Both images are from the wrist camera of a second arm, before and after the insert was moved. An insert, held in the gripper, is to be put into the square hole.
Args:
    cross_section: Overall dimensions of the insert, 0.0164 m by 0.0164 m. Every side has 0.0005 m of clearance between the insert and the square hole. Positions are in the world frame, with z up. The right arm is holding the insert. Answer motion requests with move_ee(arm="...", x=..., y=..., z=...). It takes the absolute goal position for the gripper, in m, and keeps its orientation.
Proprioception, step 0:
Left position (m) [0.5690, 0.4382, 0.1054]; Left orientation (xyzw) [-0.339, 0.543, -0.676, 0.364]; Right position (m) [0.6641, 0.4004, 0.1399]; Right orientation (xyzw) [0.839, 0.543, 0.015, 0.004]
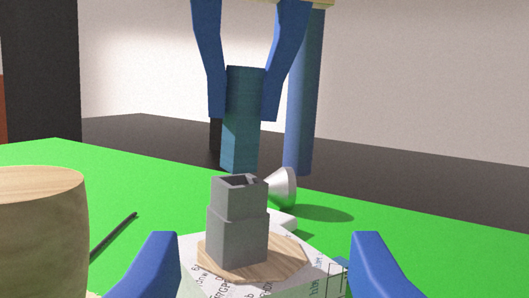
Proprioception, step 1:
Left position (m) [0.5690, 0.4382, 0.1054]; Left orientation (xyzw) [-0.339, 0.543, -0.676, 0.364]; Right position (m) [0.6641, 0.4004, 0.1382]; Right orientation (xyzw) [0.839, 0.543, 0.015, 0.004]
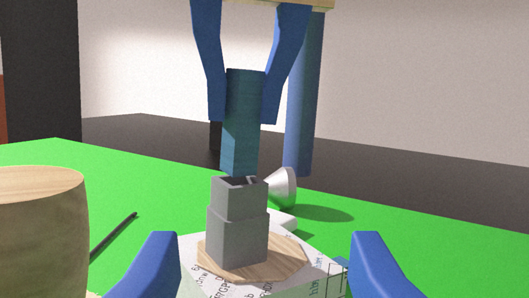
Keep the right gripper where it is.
move_ee(arm="right", x=0.6641, y=0.4004, z=0.1382)
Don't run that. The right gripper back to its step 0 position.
move_ee(arm="right", x=0.6641, y=0.4004, z=0.1399)
